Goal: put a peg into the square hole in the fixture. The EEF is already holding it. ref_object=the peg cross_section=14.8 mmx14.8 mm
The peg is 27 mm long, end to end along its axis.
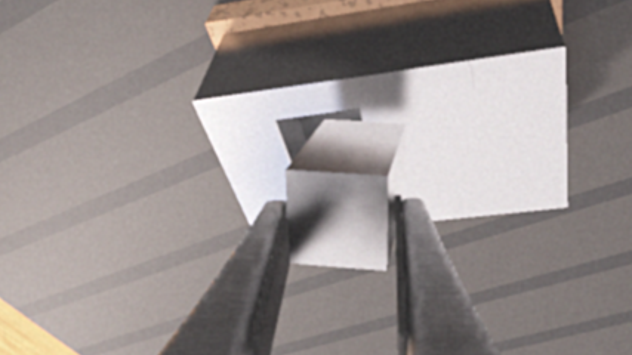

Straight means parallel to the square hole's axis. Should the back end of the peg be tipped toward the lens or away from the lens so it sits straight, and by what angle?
Away from the lens, 21°
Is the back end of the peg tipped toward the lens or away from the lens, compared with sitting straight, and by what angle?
Toward the lens, 21°
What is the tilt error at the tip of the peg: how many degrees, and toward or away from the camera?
21° away from the camera
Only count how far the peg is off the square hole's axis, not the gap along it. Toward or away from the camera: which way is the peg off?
Toward the camera
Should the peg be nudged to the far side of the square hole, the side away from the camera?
Yes
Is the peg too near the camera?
Yes
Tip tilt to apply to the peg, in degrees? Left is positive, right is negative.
+8°
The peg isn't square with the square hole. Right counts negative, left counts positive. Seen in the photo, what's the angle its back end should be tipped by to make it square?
-8°
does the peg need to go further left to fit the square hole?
yes
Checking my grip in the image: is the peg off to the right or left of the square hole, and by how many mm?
Right, 7.6 mm
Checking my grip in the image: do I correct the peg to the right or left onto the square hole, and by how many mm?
Left, 7.6 mm
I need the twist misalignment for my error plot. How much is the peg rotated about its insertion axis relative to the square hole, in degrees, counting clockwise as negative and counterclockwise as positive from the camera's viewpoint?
-10°
